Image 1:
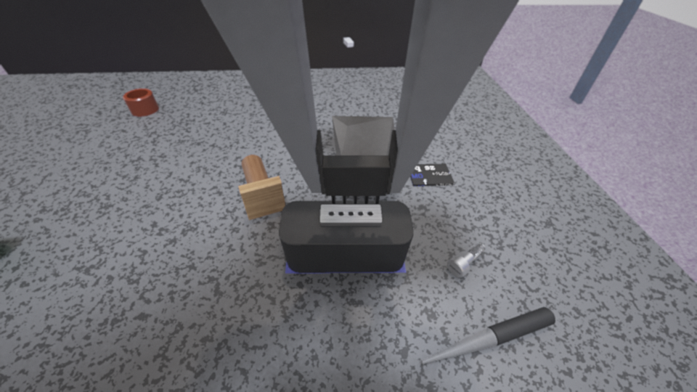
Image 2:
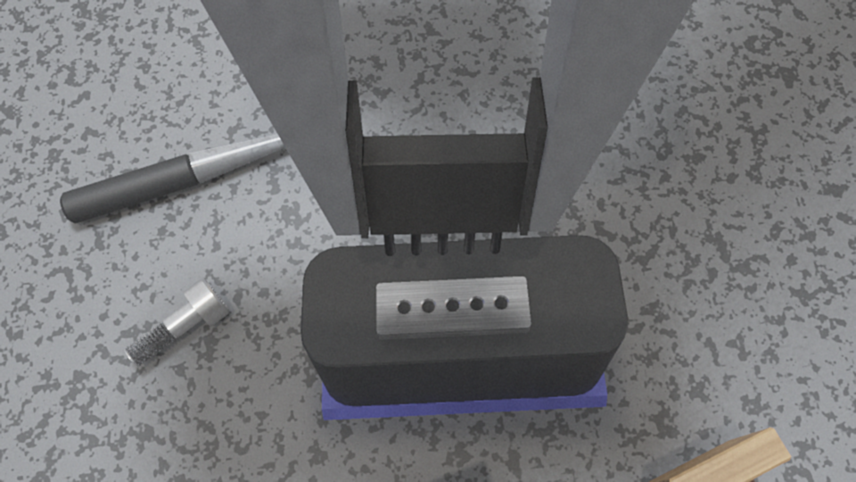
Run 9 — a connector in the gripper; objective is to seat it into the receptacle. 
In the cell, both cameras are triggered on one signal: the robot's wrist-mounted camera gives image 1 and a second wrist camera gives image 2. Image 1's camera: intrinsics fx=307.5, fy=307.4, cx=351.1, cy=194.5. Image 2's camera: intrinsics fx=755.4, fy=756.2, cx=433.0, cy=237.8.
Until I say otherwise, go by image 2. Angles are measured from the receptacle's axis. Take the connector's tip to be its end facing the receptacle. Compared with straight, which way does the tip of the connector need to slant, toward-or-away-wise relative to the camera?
Away from the camera

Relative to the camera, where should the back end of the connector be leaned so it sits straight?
Toward the camera

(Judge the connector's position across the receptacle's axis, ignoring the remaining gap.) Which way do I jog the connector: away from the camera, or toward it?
toward

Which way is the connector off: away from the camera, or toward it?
away

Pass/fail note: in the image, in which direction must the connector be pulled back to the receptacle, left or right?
Right

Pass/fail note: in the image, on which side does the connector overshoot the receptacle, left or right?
Left
